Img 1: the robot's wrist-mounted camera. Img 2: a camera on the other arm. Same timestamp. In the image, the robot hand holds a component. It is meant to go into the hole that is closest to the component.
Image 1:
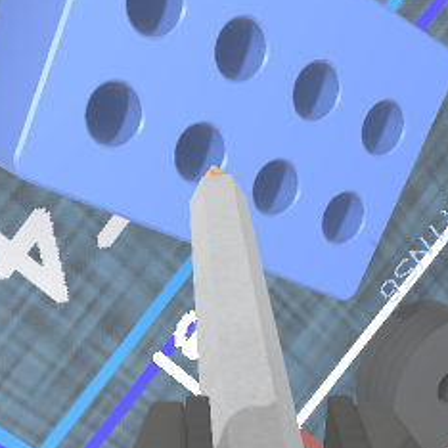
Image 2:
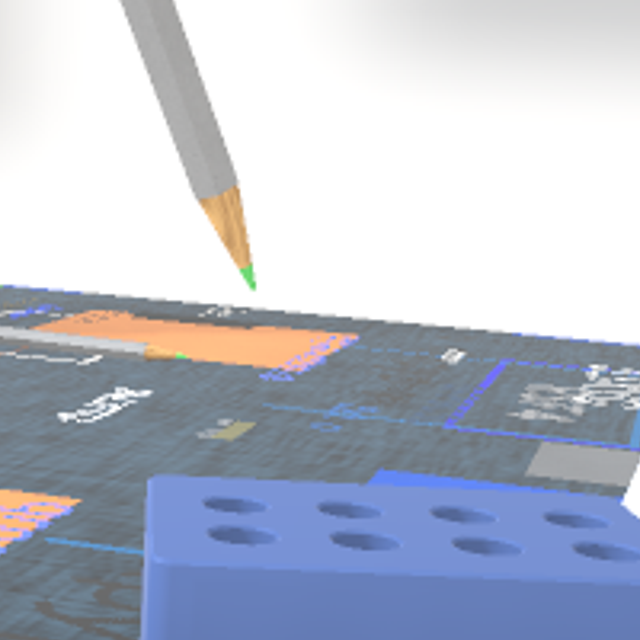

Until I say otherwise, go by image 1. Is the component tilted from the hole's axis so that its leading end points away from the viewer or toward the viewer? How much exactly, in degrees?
Away, 26 deg
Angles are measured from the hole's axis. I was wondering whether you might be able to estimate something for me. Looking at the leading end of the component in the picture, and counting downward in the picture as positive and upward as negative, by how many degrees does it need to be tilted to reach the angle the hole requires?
+12°
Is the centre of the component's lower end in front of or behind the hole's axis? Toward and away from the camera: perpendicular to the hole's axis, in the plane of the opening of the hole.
In front
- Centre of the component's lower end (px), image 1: [213, 168]
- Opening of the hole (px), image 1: [115, 115]
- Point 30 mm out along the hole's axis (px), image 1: [194, 142]
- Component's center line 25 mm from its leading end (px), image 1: [220, 217]
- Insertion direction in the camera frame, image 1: [-0.47, -0.43, 0.77]
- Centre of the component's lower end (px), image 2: [254, 289]
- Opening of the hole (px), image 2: [243, 534]
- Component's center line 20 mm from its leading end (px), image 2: [209, 168]
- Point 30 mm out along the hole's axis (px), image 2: [255, 351]
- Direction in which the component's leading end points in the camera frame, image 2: [0.35, 0.76, 0.55]
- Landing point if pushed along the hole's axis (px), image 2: [237, 538]
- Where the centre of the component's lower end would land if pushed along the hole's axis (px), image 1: [105, 127]
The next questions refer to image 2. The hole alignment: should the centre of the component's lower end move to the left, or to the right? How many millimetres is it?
Right, 0.9 mm
